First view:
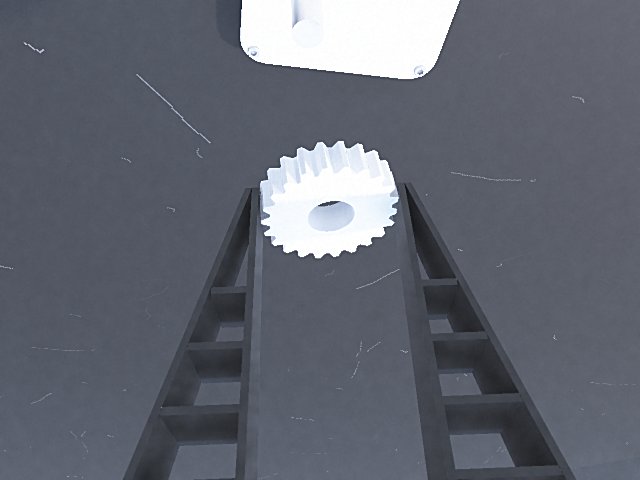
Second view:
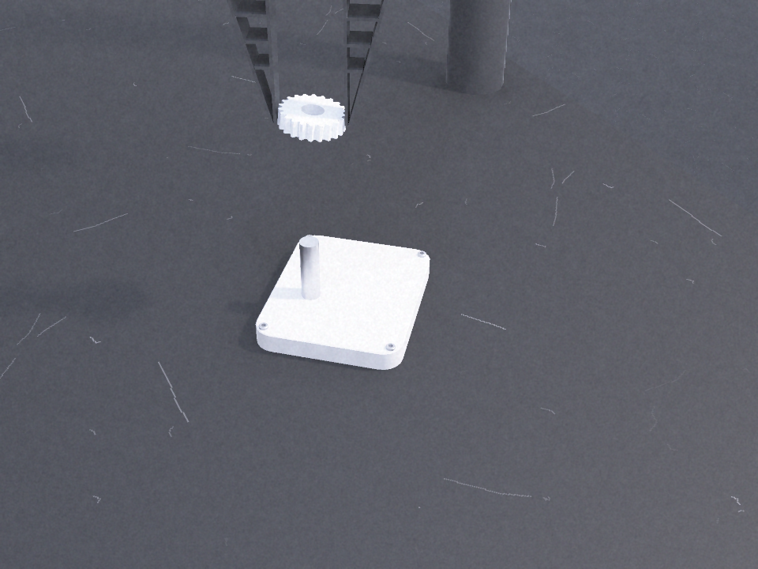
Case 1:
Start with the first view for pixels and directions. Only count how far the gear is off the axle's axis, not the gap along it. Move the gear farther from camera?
Yes
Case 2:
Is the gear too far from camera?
No
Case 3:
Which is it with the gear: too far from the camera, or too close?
Too close to the camera, 1.4 mm.
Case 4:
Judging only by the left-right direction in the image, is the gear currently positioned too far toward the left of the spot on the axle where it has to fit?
No
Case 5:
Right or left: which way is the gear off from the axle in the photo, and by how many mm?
Right, 3.0 mm
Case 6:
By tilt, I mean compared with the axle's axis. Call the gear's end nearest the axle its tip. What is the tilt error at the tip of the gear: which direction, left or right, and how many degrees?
Left, 6°
